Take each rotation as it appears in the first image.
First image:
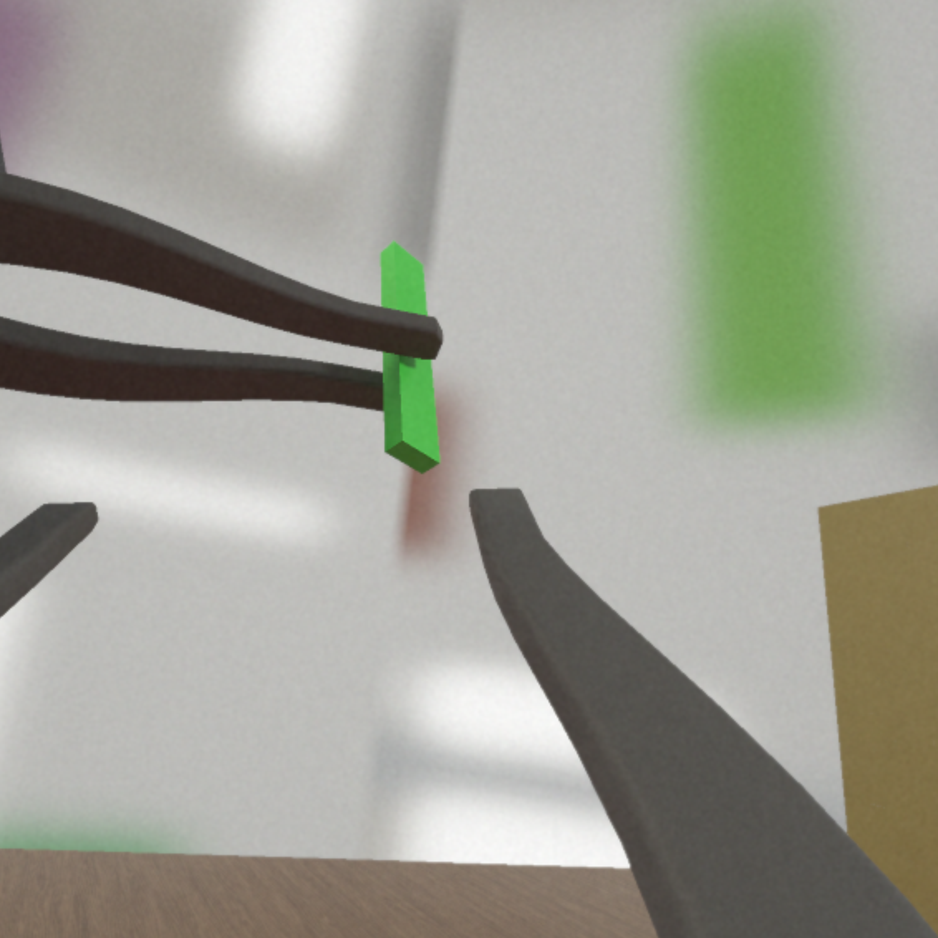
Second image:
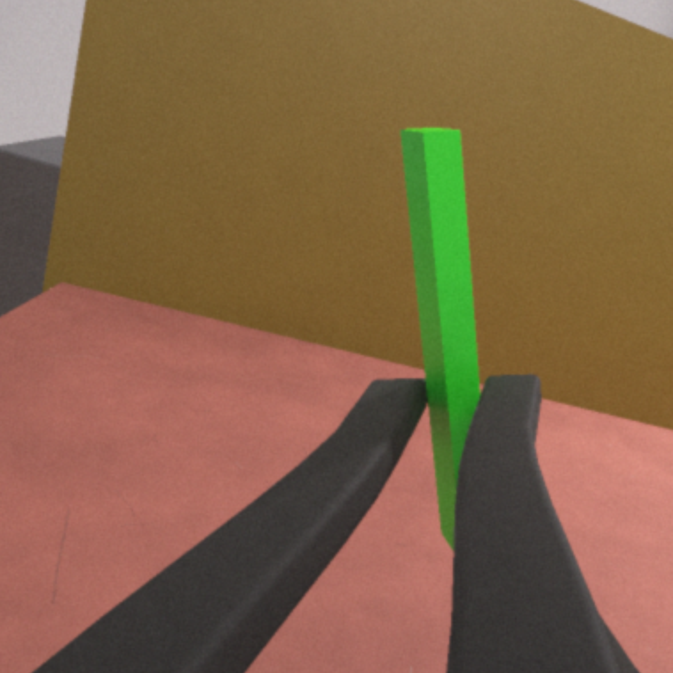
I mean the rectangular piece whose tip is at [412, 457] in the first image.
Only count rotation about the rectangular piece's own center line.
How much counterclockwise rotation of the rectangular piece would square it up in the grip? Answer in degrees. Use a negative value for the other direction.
29

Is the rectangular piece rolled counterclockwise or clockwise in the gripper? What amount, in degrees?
Clockwise, 29°
